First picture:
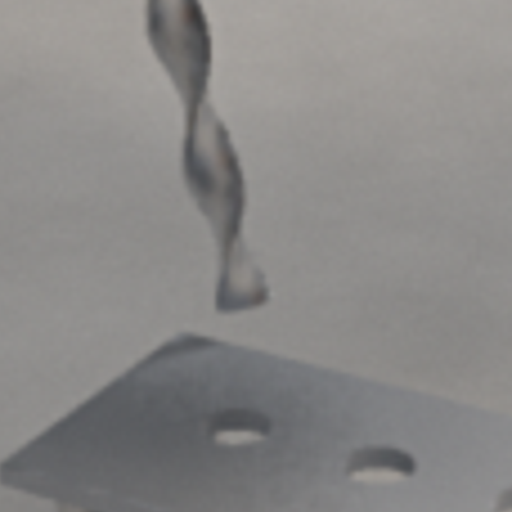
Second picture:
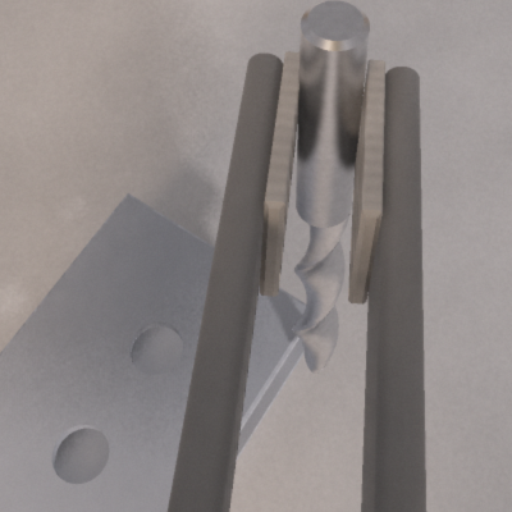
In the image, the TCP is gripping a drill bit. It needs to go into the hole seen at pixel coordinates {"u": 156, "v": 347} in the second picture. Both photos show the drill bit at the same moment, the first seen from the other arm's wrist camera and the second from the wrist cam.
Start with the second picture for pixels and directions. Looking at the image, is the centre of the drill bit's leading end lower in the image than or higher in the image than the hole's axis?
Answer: Lower
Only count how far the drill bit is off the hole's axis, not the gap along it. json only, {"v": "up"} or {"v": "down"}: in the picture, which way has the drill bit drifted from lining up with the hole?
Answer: {"v": "down"}
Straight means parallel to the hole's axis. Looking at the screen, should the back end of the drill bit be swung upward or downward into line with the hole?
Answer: downward
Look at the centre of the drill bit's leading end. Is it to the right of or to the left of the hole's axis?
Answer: Right
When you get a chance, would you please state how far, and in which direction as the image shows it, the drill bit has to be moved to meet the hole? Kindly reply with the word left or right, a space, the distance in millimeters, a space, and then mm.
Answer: left 21.4 mm
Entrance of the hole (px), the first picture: (235, 425)
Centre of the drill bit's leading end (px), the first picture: (244, 304)
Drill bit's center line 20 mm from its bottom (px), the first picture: (200, 126)
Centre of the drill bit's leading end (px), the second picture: (314, 352)
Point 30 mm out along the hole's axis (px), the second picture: (131, 278)
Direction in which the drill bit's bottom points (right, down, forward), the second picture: [-0.07, 0.67, 0.74]
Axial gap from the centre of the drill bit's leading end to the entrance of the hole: 2.8 mm
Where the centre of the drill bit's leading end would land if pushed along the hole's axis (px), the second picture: (313, 357)
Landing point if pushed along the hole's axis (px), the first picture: (244, 328)
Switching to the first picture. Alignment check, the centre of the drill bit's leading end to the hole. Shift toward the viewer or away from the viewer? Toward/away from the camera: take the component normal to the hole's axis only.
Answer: Toward
